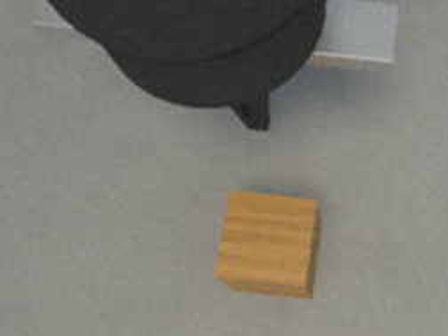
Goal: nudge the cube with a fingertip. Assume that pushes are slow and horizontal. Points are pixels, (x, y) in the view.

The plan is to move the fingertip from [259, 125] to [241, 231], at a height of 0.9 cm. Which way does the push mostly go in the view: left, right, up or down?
down

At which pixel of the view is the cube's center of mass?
[273, 248]

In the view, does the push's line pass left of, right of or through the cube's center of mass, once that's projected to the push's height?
Left of it

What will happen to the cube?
It slides, and turns counterclockwise by about 20° (seen from above).
